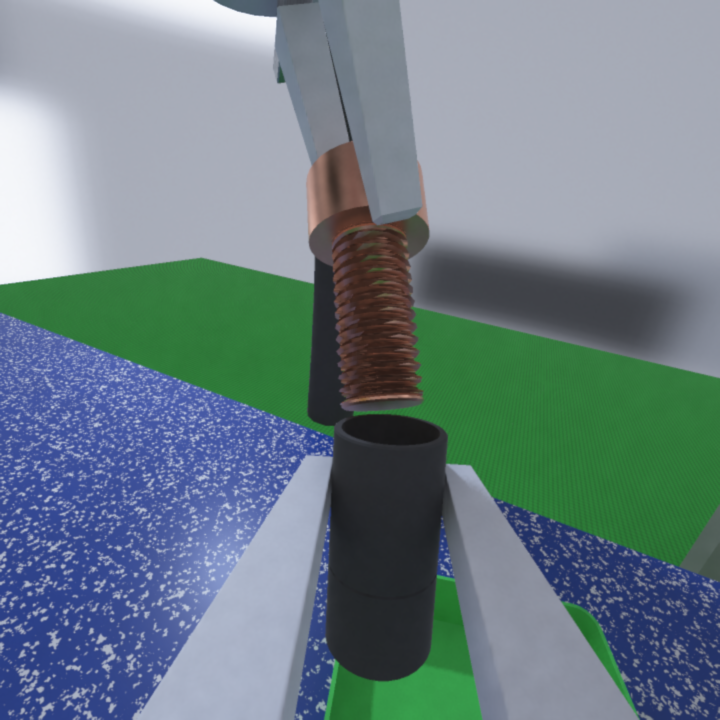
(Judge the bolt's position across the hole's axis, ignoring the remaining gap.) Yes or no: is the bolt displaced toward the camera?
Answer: No
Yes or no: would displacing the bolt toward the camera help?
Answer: Yes
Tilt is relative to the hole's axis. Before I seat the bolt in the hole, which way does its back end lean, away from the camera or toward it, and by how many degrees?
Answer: Away from the camera, by 20.4 degrees.
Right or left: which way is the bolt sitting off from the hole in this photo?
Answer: left
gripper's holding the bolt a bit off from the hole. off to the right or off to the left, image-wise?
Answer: to the left
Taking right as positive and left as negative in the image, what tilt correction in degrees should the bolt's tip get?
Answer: -8.3°
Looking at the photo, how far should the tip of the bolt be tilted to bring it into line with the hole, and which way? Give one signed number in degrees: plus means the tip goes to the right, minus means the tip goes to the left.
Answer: -8.3°
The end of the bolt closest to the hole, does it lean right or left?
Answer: It leans right.
